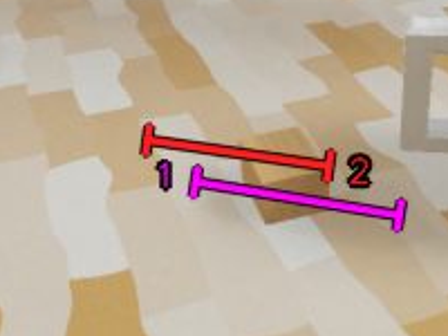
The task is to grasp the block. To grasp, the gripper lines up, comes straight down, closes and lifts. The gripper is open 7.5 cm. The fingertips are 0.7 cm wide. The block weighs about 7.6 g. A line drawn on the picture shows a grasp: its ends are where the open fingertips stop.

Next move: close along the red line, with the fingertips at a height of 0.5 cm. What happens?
A finger catches its edge, and pushes it aside.
